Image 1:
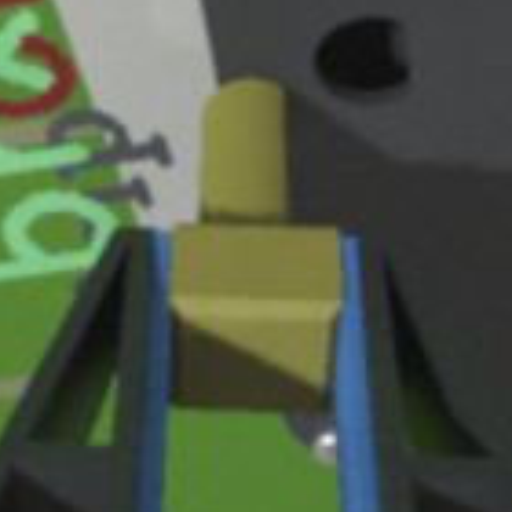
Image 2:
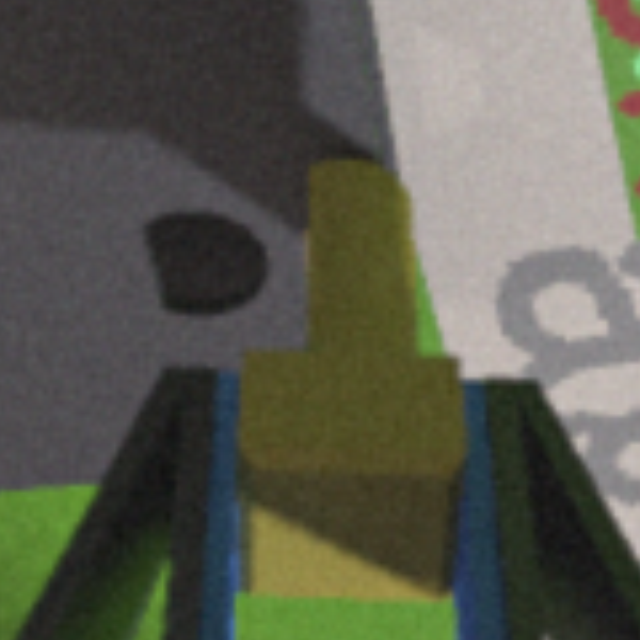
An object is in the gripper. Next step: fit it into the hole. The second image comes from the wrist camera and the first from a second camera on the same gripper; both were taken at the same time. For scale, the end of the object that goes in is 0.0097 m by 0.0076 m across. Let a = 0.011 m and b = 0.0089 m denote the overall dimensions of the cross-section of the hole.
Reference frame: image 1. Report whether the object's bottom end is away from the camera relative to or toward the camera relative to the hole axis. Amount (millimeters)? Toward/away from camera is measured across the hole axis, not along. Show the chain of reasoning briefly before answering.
Image 1: tip at (252,112), hole at (371,61)
Image 2: tip at (346,203), hole at (196,264)
Let g be the gap along the axis, d the offset away from image 1's camera, and s the offset to the right in image 1
s ≈ -11.6 mm
In image 1 it looks 3.8 mm out along the axis: 0.67 g + 0.74 d + 0.05 s = 3.8
In image 2 it looks -5.2 mm out along the axis: 0.71 g - 0.69 d + 0.12 s = -5.2
Solving: g = 0.2 mm, d = 5.7 mm
Answer: 5.7 mm away
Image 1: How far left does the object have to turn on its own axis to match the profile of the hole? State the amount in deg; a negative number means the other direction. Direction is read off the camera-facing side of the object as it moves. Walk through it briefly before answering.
Across its tip, its midline runs from (218,111) to (285,113)
Matched to the hole, that would run from (219,115) to (285,109)
So it's rolled about 10° right
Answer: 10
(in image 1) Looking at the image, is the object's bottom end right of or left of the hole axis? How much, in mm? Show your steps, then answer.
Tip at (252,112), hole at (371,61)
Gap along the axis ≈ 0.2 mm
Pushed straight in, it lands at (252,111)
Its miss has a component of 122.3 px left
Scale that way ≈ 10.5 px/mm
Offset = 122.3 / 10.5 = 11.6 mm
Answer: 11.6 mm left
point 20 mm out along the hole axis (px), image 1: (389,226)
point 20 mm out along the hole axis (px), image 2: (177,485)
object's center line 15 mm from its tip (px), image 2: (347,362)
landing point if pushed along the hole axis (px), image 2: (346,202)
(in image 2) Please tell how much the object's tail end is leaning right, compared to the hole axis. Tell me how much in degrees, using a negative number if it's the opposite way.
0
